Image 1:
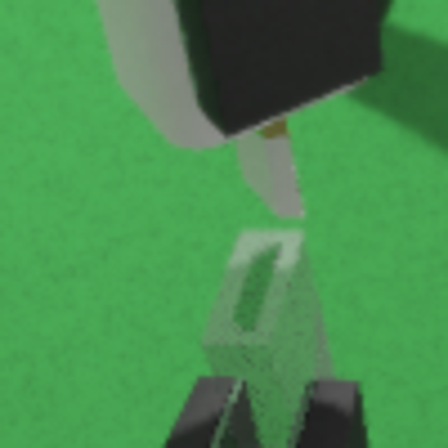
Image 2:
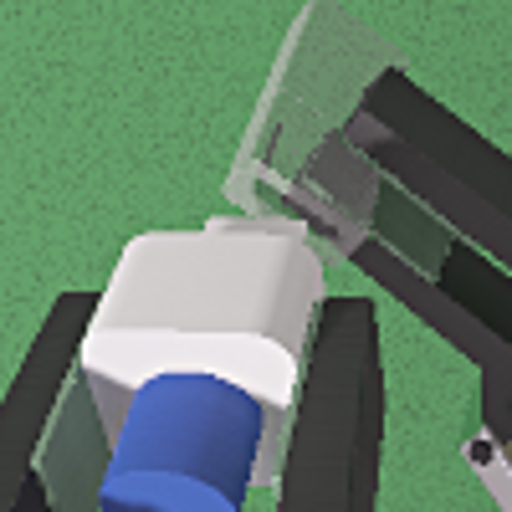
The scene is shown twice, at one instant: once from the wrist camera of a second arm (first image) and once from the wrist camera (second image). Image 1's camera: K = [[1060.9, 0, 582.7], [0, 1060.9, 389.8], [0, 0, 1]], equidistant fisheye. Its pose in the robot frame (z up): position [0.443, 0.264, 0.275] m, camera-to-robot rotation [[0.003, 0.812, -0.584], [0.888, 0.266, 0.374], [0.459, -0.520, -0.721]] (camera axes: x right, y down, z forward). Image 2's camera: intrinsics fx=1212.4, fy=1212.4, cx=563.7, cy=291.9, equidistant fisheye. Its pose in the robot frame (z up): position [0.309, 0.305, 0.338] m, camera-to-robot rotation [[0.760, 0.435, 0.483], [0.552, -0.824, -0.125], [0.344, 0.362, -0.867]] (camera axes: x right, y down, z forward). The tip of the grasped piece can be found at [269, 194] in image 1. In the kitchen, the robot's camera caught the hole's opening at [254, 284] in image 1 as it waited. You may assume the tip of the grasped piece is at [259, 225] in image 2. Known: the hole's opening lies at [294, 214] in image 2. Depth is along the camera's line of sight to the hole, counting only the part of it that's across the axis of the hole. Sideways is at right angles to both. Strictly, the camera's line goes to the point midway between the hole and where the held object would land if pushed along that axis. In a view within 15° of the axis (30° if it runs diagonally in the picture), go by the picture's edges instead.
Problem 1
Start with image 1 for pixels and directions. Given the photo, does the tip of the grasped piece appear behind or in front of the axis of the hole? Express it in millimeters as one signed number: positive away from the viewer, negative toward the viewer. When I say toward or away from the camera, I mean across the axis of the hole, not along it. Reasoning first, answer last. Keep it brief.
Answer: Image 1: leading end at [269, 194], hole at [254, 284]
Image 2: leading end at [259, 225], hole at [294, 214]
Let g be the gap along the axis, d the offset away from image 1's camera, and s the offset to the right in image 1
s ≈ 4.5 mm
In image 1 it looks 10.1 mm out along the axis: 0.76 g + 0.65 d - 0.01 s = 10.1
In image 2 it looks -4.1 mm across the axis (right is positive): -1.0 d - 0.04 s = -4.1
Solving: g = 10.0 mm, d = 3.9 mm
Final answer: 3.9

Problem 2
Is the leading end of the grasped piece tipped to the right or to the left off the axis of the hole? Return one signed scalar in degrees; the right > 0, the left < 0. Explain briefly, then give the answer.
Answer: Leading end at [269, 194]
10 mm back along its center line: [255, 127]
If it were straight, that would be at [255, 127]
The difference has a component of 0.0 px to the left
At about 8.6 px/mm, that's 0.0 / 8.6 = 0.0 mm
Its rear end leans asin(0.0 / 10) = 0° that way
Final answer: 0

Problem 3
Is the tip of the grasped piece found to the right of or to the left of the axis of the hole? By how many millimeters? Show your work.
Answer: Leading end at [269, 194], hole at [254, 284]
Gap along the axis ≈ 10.0 mm
Pushed straight in, it lands at [283, 255]
Its miss has a component of 35.1 px to the right
Scale that way ≈ 7.86 px/mm
Offset = 35.1 / 7.86 = 4.5 mm
Final answer: 4.5 mm right

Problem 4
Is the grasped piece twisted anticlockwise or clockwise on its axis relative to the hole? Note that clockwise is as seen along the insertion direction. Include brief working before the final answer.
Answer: Across its leading end, its midline runs from [261, 198] to [277, 190]
Matched to the hole, that would run from [260, 194] to [278, 194]
So it's rolled about 41° anticlockwise
Final answer: Anticlockwise
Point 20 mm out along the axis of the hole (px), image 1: [221, 154]
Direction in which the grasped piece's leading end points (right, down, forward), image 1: [-0.02, 0.66, 0.75]
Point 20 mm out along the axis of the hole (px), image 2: [266, 304]
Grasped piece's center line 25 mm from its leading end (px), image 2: [218, 350]
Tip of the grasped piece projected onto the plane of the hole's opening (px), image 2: [273, 183]
